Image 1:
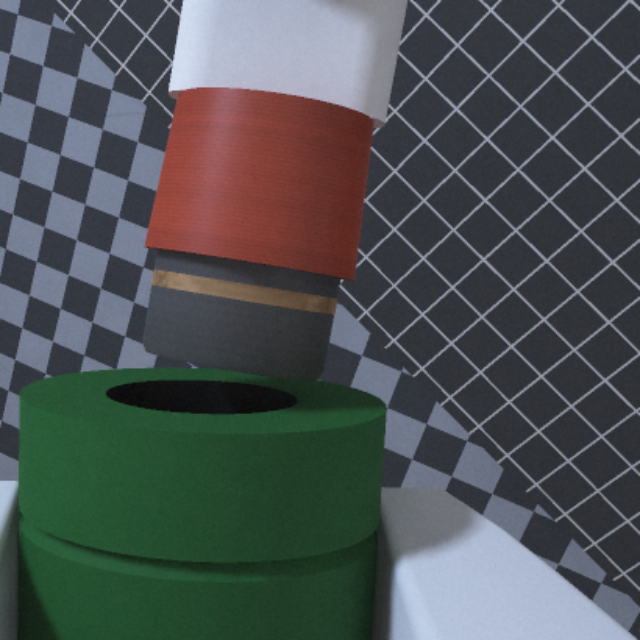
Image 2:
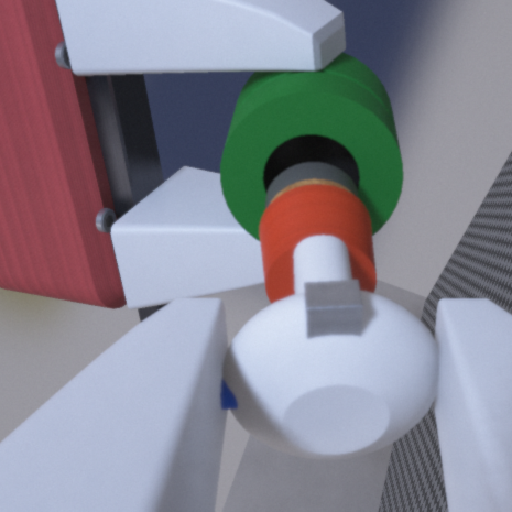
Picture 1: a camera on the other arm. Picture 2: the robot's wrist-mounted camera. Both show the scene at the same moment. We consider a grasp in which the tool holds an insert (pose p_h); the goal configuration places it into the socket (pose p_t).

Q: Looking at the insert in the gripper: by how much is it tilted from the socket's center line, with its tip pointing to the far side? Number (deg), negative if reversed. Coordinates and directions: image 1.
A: -4

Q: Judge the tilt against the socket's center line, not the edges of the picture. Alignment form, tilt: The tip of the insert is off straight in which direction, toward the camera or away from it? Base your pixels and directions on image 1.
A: The tip is off straight by 4° toward the camera.
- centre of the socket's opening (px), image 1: (201, 395)
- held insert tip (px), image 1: (230, 364)
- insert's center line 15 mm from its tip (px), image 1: (263, 179)
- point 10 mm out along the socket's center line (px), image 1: (205, 272)
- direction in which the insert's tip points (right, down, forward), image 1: [-0.16, 0.98, 0.11]
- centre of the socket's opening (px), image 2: (311, 179)
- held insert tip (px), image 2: (311, 199)
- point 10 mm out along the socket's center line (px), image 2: (310, 208)
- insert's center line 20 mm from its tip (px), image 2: (320, 281)
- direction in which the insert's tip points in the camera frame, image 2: [-0.04, -0.61, 0.79]
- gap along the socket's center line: 2.7 mm
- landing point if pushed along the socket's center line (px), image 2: (312, 191)
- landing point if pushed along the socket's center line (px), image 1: (229, 396)
